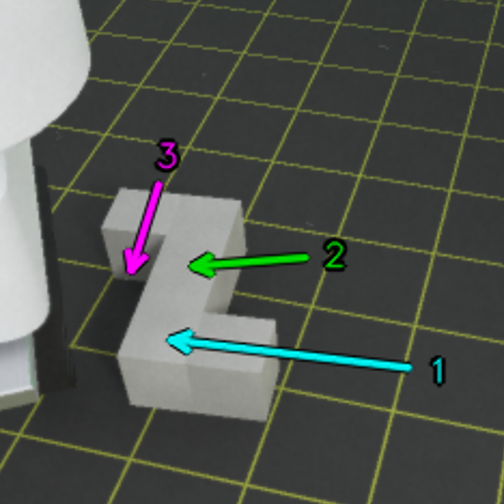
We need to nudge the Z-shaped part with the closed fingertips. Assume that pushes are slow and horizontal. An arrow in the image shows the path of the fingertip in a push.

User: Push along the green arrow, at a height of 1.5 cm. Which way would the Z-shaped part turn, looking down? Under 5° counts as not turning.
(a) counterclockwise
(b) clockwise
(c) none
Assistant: a
